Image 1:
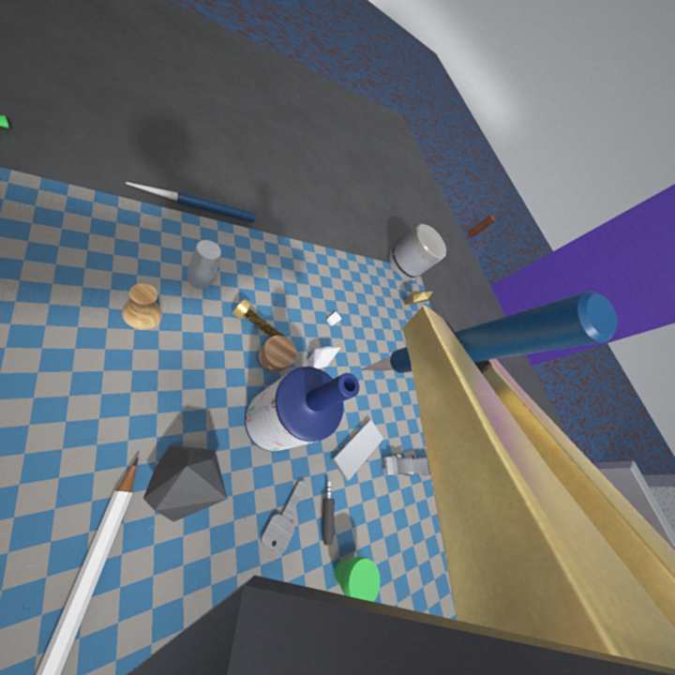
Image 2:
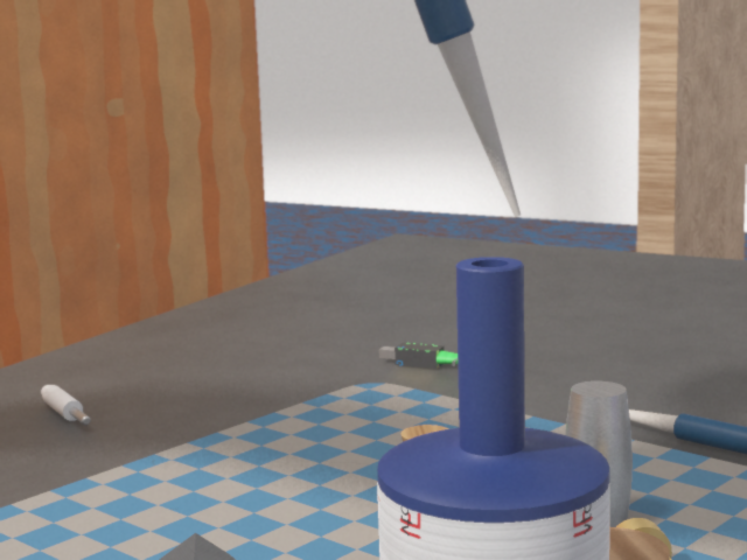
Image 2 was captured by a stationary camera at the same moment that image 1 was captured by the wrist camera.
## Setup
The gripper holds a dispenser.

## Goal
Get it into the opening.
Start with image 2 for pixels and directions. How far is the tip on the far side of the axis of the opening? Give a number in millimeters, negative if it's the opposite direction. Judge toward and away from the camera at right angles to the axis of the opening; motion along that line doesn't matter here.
+3
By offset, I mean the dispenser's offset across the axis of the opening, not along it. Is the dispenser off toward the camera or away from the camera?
away from the camera
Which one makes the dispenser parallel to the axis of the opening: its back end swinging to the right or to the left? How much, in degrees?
right, 19 degrees
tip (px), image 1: (362,369)
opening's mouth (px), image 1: (349,384)
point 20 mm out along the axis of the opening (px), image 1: (370,375)
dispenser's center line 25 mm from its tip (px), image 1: (382,365)
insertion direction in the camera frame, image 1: [-0.53, 0.38, 0.76]
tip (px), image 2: (517,216)
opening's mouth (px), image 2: (489,263)
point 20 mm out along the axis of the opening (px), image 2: (488,174)
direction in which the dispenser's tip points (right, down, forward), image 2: [0.35, 0.92, 0.17]
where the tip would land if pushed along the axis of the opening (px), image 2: (518,260)
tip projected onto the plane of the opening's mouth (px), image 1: (352,374)
